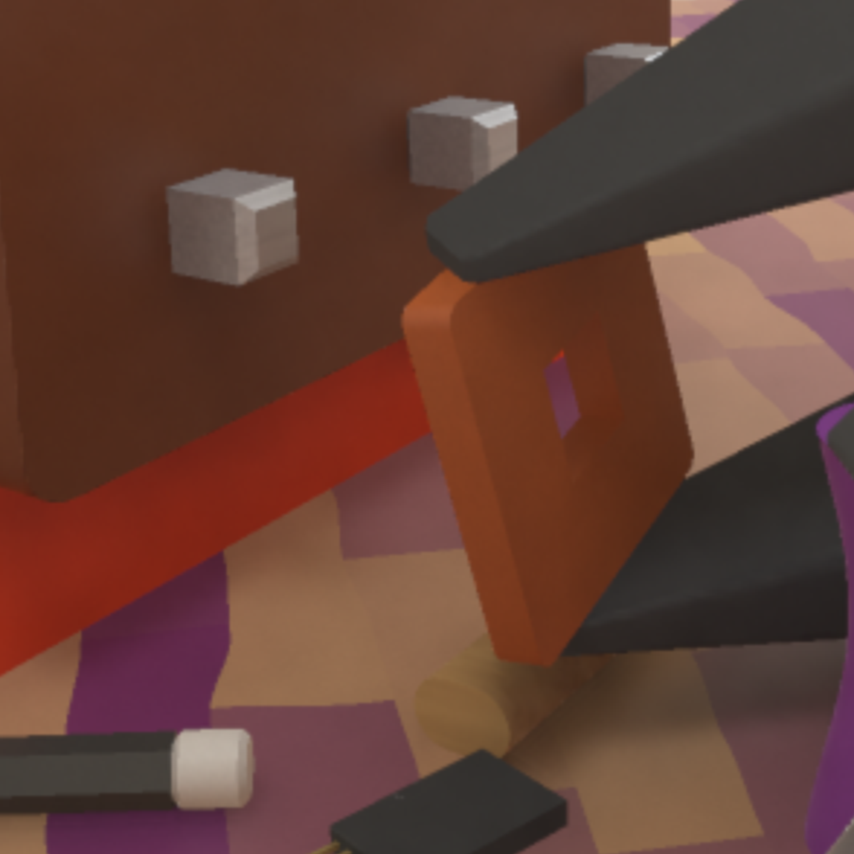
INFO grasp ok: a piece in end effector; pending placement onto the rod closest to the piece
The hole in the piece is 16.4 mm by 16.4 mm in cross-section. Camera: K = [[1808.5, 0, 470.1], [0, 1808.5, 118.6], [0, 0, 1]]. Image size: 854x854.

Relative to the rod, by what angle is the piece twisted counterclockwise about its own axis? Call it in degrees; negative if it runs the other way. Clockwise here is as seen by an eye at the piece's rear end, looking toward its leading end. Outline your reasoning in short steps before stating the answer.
Across its leading end, its midline runs from [495, 222] to [581, 555]
Matched to the rod, that would run from [512, 210] to [566, 572]
So it's rolled about 11° counterclockwise
=> 11

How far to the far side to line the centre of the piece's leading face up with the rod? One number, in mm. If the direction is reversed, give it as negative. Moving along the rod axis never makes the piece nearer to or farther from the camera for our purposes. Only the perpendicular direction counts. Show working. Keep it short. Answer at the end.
Leading end at [539, 393], rod at [276, 233]
Gap along the axis ≈ 41.6 mm
Pushed straight on, it lands at [298, 342]
Its miss has a component of 42.8 px to the far side
Scale that way ≈ 4.39 px/mm
Offset = 42.8 / 4.39 = 9.7 mm
=> -9.7

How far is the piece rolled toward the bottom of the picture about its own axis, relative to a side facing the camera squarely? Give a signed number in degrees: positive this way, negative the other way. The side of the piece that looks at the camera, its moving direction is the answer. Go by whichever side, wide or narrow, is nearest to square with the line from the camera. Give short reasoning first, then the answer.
Across its leading end, its midline runs from [495, 222] to [581, 555]
Square to the camera, that would run from [544, 205] to [534, 588]
So it's rolled about 30° toward the bottom of the picture
=> 30

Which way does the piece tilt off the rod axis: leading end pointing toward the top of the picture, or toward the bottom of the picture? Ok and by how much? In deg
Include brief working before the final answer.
Leading end at [539, 393]
10 mm back along its center line: [606, 396]
If it were straight, that would be at [604, 407]
The difference has a component of 11.9 px toward the top of the picture
At about 7.79 px/mm, that's 11.9 / 7.79 = 1.5 mm
Its rear end leans asin(1.5 / 10) = 9° that way, so its leading end points toward the bottom of the picture
=> 9 degrees down

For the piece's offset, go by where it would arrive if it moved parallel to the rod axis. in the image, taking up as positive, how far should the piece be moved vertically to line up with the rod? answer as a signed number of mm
+14.6 mm

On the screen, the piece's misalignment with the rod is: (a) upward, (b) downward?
(b) downward

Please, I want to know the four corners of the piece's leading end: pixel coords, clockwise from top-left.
[396, 312], [578, 146], [653, 458], [497, 669]

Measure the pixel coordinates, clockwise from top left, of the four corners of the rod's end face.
[255, 211], [294, 197], [298, 254], [258, 270]

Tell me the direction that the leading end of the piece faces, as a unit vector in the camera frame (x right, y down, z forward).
[-0.85, 0.05, 0.53]

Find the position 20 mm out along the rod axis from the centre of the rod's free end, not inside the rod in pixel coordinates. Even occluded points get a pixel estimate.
[389, 252]
